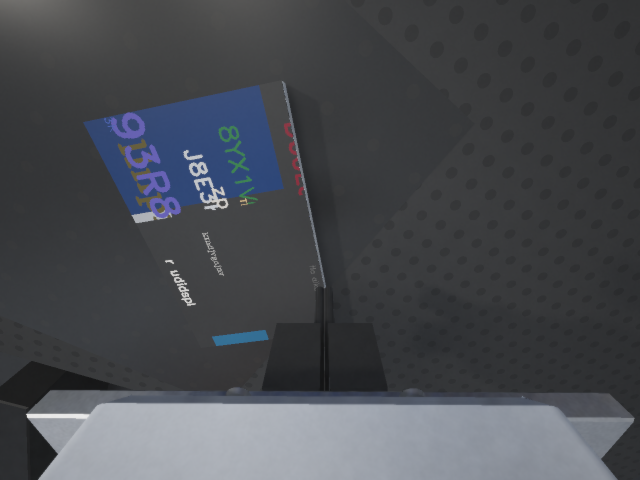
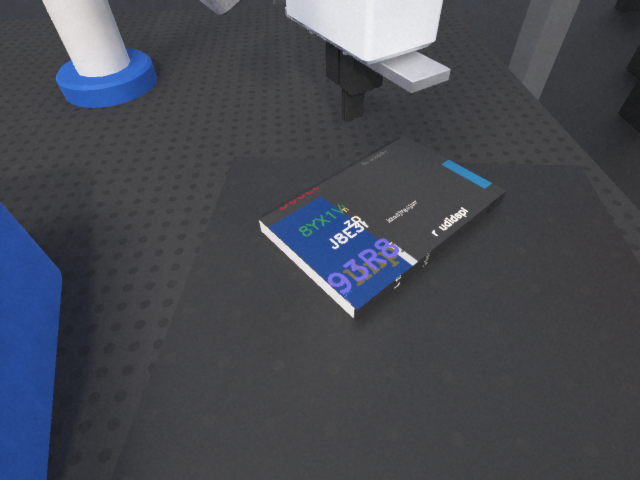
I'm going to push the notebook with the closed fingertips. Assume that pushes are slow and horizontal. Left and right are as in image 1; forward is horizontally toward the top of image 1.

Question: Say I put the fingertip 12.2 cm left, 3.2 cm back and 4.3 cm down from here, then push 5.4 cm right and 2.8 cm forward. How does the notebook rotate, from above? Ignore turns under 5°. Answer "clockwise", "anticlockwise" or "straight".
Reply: straight
